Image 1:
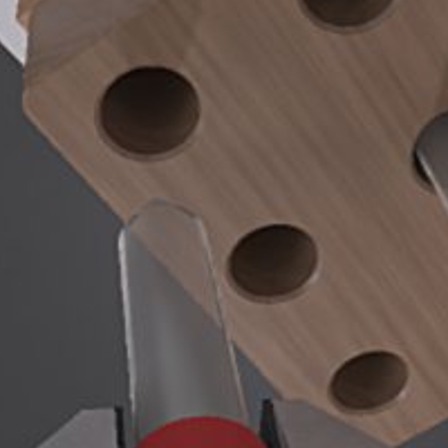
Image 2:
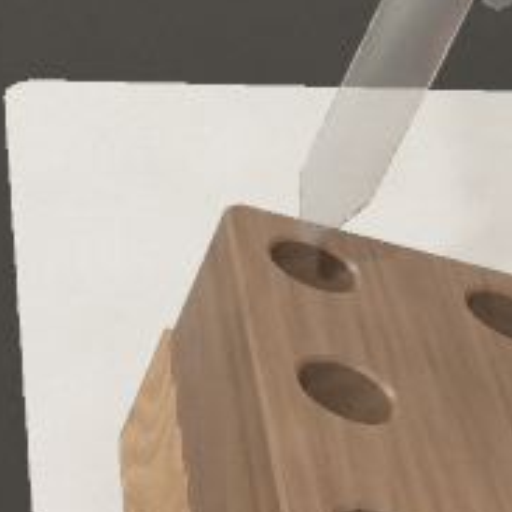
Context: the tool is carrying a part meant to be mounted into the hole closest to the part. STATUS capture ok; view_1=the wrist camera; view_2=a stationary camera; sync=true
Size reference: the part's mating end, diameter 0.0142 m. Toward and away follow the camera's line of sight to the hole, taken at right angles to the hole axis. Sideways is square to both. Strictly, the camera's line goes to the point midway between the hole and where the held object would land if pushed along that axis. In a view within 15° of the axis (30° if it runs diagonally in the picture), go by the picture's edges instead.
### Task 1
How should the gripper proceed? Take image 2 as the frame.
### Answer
Tilt the part's tail end 4 degrees to the near side, pivoting on its tip. Shift the part 2.8 mm right and 11.8 mm to the far side. Then push it straight in.
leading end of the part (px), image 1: [157, 204]
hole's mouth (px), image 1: [150, 114]
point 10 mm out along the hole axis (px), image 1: [154, 142]
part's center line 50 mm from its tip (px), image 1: [186, 391]
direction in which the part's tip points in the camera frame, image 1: [-0.02, -0.51, 0.86]
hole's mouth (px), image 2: [314, 263]
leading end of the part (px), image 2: [308, 240]
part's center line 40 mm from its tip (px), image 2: [397, 59]
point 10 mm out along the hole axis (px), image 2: [333, 222]
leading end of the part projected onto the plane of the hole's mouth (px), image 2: [289, 282]
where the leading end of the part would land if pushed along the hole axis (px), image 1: [152, 173]
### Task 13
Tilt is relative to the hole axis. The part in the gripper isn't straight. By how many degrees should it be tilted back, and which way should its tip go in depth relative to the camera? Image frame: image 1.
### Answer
4°, tip toward the camera
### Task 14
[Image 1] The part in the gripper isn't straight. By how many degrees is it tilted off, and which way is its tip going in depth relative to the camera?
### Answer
4°, tip away from the camera
